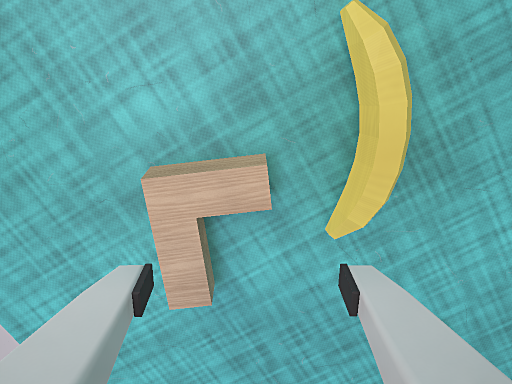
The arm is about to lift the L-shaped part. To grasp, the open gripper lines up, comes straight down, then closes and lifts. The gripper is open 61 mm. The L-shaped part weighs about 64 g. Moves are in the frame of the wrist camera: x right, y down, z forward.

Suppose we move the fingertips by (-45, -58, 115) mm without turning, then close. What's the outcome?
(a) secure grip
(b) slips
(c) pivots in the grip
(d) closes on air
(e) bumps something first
d
